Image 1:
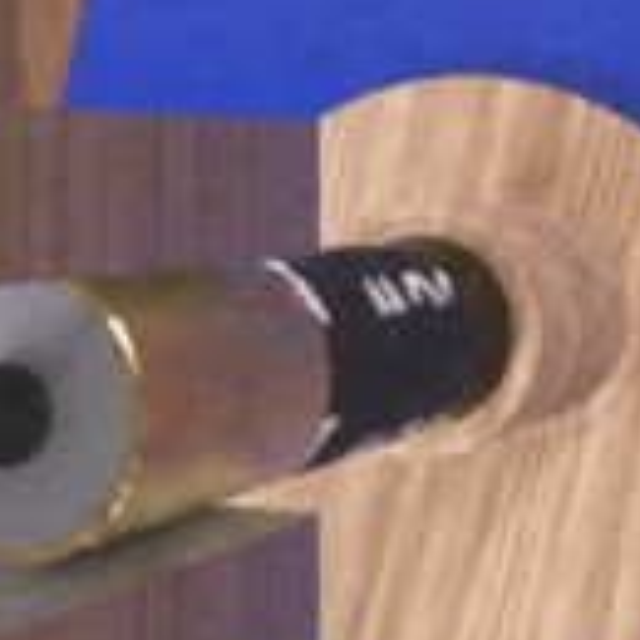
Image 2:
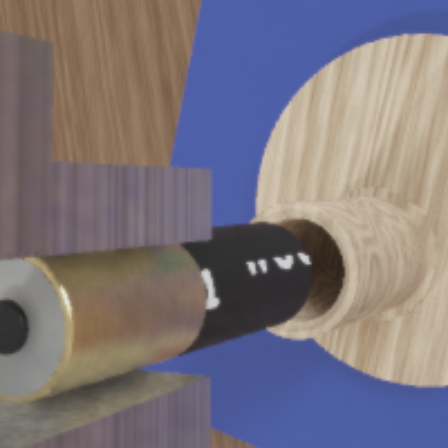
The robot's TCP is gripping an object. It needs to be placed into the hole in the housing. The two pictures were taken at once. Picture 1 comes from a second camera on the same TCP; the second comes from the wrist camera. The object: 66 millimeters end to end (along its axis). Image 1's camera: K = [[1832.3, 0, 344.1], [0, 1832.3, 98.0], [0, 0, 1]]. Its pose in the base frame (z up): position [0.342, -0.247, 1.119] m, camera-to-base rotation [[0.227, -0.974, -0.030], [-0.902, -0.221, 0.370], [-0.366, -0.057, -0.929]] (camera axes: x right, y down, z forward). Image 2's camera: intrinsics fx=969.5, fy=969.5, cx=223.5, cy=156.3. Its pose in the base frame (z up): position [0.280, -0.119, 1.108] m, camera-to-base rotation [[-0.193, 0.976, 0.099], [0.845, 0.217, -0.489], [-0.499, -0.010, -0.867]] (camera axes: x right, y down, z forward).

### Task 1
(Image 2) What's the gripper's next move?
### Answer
It's lined up and straight, so slide it straight in.

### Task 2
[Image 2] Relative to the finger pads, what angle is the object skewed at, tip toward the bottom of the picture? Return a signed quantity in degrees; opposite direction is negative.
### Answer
-1.3
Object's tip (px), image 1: (380, 342)
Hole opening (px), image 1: (415, 331)
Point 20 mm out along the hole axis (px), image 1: (341, 345)
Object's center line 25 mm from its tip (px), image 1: (273, 363)
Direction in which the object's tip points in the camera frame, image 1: [0.37, 0.06, 0.93]
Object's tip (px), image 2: (265, 273)
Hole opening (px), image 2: (292, 270)
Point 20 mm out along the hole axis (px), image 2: (240, 281)
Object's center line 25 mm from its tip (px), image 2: (189, 289)
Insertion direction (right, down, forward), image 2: [0.50, 0.01, 0.87]
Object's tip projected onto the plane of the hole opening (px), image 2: (291, 268)
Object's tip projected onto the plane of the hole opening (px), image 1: (417, 335)
